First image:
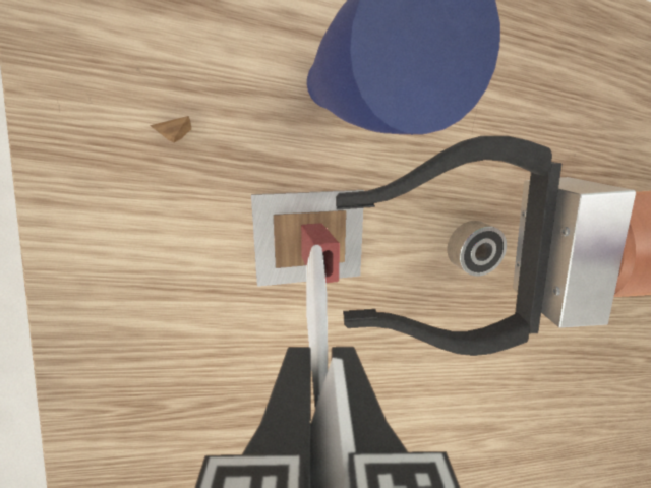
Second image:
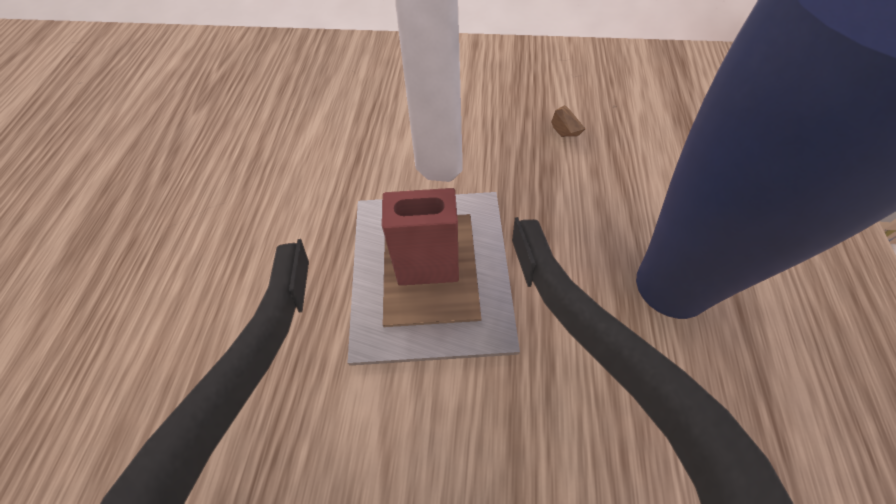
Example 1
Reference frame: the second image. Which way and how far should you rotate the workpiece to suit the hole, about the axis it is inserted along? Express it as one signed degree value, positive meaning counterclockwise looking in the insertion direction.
+14.6°
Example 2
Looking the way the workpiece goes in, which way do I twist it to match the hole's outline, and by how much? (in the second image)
Counterclockwise, 14.6°
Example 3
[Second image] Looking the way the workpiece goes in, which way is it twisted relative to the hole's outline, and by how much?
Clockwise, 14.6°
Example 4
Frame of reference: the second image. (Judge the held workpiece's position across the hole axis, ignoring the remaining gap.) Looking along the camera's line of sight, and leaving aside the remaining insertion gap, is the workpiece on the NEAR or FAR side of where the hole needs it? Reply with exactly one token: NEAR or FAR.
FAR
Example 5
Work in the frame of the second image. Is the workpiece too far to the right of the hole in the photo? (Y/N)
Y
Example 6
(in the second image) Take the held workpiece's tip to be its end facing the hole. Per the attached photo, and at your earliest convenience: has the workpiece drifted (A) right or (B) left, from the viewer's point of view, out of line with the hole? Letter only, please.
A
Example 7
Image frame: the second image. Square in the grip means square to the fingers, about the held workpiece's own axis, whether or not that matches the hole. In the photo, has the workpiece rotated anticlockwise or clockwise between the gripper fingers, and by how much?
It has rotated 14.5° clockwise between the fingers.
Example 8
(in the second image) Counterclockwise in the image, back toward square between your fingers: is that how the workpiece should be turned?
Yes
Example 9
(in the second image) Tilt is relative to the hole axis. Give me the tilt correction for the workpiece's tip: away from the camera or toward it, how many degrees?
Away from the camera, 11.3°
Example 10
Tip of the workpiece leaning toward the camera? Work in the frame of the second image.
Yes
